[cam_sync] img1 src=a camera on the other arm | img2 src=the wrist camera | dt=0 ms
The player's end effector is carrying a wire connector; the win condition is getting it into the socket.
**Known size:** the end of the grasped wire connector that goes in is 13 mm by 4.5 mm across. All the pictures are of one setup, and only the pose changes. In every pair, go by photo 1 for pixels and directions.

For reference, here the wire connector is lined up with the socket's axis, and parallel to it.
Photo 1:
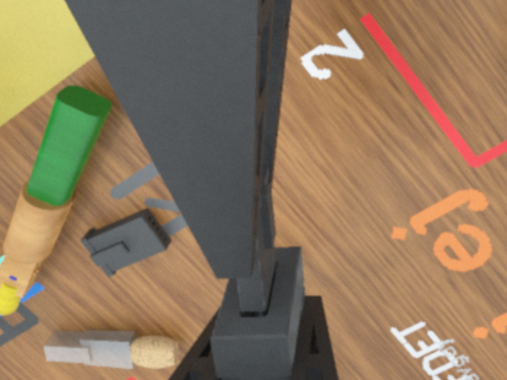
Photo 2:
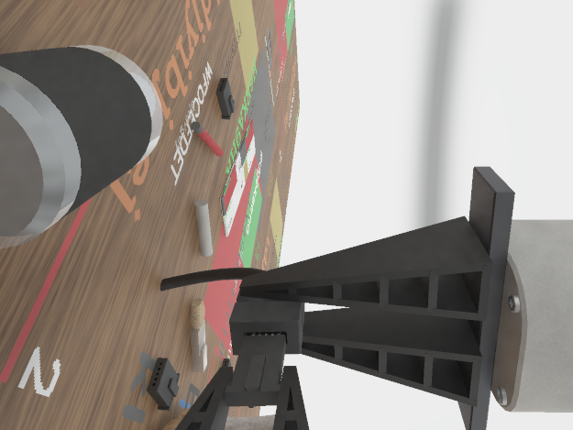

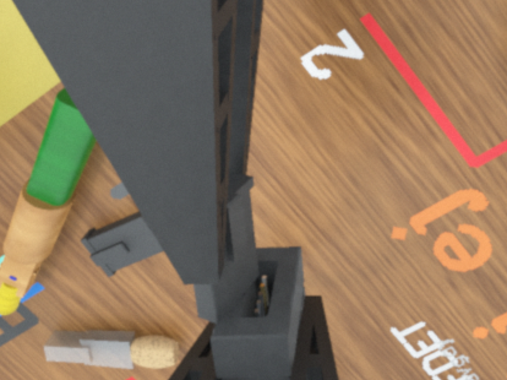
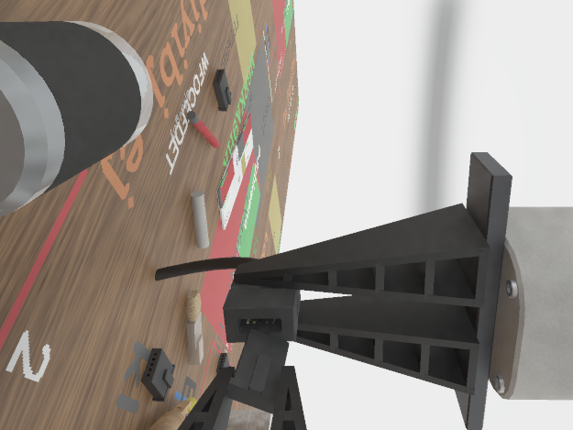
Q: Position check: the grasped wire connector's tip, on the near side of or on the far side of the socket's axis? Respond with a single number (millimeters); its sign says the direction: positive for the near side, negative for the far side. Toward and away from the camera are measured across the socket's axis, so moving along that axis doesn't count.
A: 0.8

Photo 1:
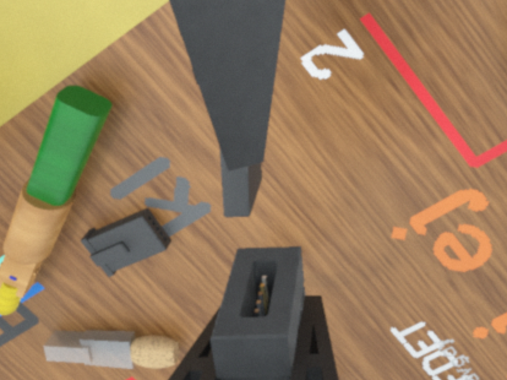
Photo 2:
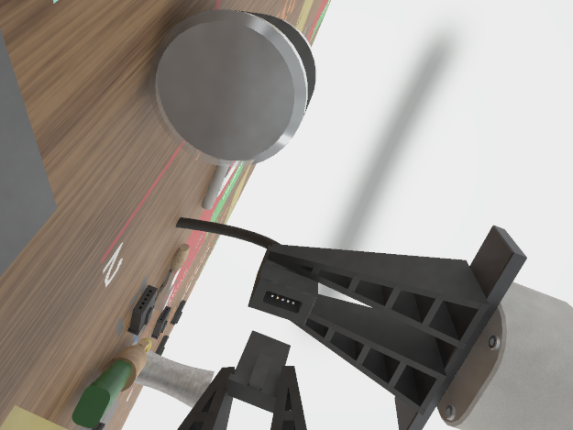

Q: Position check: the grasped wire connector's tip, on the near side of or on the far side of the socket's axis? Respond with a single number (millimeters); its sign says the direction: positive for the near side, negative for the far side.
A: -1.9

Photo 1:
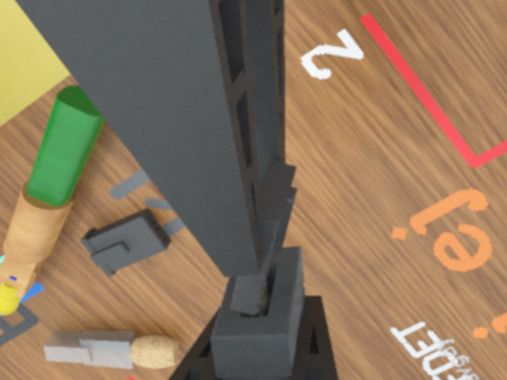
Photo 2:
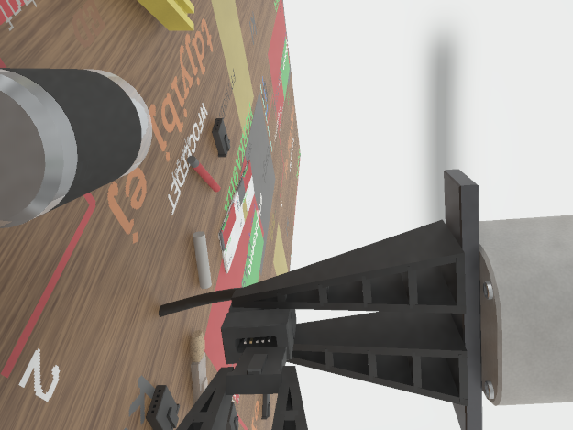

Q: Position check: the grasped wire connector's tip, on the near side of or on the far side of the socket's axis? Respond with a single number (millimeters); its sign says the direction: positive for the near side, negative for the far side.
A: 3.8

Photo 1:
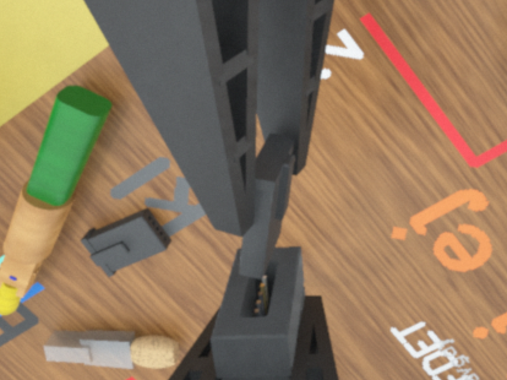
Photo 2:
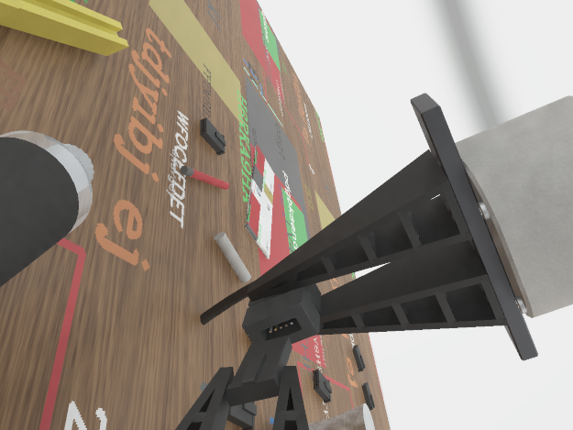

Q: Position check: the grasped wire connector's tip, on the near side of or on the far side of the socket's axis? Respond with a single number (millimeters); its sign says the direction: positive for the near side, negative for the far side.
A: -2.0
